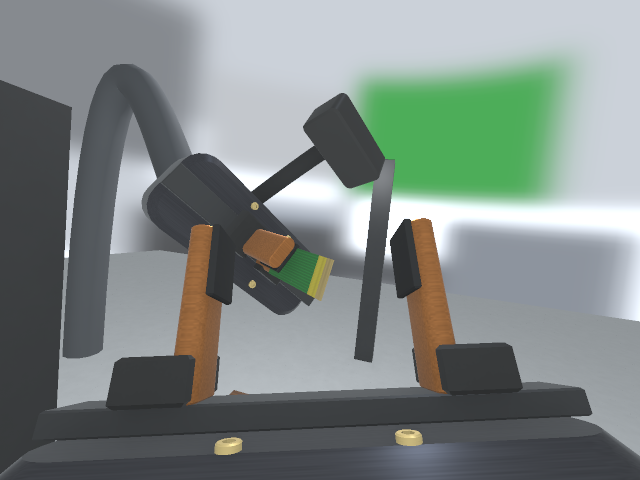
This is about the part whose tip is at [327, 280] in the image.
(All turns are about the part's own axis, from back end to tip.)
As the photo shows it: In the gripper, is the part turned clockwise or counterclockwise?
Counterclockwise
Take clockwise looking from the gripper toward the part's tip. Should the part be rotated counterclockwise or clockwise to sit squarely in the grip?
Counterclockwise
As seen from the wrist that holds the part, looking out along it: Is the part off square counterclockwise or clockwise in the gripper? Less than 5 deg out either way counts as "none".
Clockwise
